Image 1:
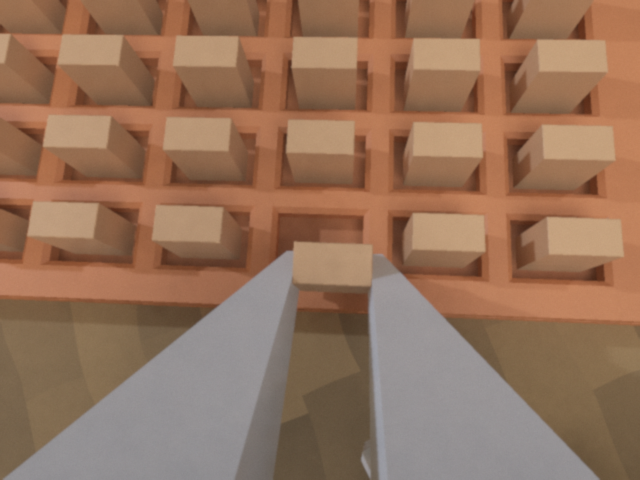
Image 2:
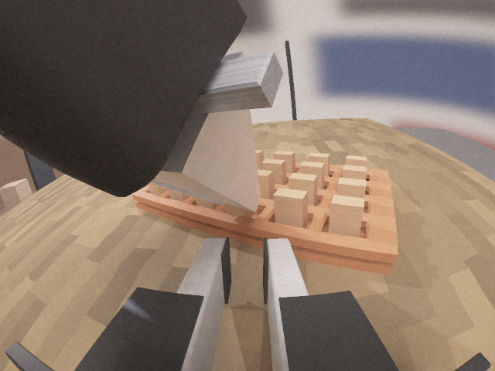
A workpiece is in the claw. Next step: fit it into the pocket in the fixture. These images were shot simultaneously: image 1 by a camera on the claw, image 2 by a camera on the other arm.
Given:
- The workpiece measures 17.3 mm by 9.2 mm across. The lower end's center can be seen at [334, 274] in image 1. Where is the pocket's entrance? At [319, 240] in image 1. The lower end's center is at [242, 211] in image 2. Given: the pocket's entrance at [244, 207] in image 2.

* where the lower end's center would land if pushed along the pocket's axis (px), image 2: [243, 216]
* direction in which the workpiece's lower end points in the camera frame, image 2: [0.14, 0.89, 0.44]
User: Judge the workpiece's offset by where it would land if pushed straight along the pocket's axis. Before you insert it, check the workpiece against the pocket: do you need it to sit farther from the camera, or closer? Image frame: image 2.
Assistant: Farther
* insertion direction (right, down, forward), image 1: [0.05, 0.22, 0.97]
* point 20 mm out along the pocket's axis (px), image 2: [240, 179]
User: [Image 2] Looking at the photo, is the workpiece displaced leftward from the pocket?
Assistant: Yes
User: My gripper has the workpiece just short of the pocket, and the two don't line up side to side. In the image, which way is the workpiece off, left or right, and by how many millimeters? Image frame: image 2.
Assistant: Left, 2.0 mm
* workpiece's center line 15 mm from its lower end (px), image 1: [333, 268]
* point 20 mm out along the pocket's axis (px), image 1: [315, 222]
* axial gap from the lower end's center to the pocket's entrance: 3.6 mm
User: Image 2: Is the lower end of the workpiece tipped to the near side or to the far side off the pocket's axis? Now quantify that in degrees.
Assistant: 2° to the far side
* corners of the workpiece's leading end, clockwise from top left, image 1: [302, 256], [368, 258], [367, 293], [301, 291]
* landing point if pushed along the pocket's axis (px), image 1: [335, 276]
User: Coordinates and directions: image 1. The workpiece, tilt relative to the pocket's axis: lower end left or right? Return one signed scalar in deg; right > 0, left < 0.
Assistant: 0
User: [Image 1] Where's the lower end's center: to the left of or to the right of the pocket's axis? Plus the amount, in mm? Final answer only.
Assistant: 4.3 mm right
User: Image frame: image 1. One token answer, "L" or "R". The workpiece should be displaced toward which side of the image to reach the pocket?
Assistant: L
